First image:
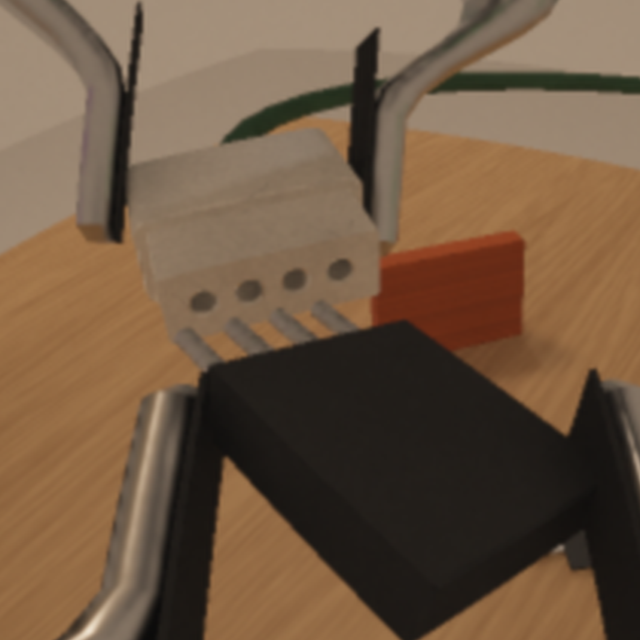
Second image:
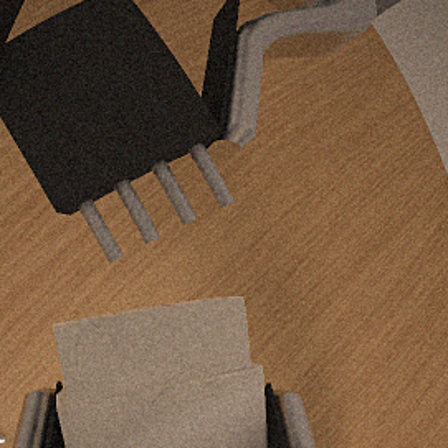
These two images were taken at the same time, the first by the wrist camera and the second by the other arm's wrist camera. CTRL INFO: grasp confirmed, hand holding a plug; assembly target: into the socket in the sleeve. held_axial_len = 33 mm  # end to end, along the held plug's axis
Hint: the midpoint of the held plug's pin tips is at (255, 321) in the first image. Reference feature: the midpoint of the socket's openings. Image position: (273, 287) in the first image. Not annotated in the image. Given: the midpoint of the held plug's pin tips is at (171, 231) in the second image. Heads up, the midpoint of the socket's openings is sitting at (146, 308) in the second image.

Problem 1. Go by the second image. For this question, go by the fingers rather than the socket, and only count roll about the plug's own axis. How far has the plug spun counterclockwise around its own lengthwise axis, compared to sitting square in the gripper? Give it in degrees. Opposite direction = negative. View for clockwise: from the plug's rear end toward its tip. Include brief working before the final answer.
Across its tip, its midline runs from (110, 263) to (233, 201)
Square in the fingers, that would run from (110, 263) to (227, 204)
So it's rolled about 17° clockwise
Answer: -17

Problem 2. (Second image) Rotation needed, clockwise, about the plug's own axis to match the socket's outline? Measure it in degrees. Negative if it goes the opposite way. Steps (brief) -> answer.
Across its tip, its midline runs from (110, 263) to (233, 201)
Matched to the socket, that would run from (111, 262) to (226, 204)
So it's rolled about 19° clockwise
Answer: -19

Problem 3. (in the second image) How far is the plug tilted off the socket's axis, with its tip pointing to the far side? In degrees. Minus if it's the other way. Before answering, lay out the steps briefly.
If it were straight, the plug would be seen about 98° from end-on
It's seen about 90° from end-on
Its rear end leans 98 - 90 = 8° to the near side, so its tip points to the far side
Answer: 8

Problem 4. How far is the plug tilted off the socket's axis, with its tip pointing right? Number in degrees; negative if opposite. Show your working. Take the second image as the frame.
Tip at (171, 231)
30 mm back along its center line: (58, 45)
If it were straight, that would be at (135, 35)
The difference has a component of 75.8 px left
At about 7.67 px/mm, that's 75.8 / 7.67 = 9.9 mm
Its rear end leans asin(9.9 / 30) = 19° that way, so its tip points right
Answer: 19

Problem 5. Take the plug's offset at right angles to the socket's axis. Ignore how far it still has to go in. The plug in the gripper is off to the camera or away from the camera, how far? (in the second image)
To the camera, 2.7 mm.

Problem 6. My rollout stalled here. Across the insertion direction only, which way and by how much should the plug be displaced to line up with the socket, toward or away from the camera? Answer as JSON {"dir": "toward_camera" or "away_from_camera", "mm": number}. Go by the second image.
{"dir": "away_from_camera", "mm": 2.7}
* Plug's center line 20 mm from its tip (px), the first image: (400, 446)
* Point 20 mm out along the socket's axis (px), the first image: (330, 420)
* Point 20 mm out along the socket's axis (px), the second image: (123, 163)
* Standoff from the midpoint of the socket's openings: 9.2 mm
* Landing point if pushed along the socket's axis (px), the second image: (183, 304)
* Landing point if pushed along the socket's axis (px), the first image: (235, 266)

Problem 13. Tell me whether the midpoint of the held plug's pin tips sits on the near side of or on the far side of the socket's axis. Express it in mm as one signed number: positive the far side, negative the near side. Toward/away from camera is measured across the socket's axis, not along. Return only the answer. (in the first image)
-4.5
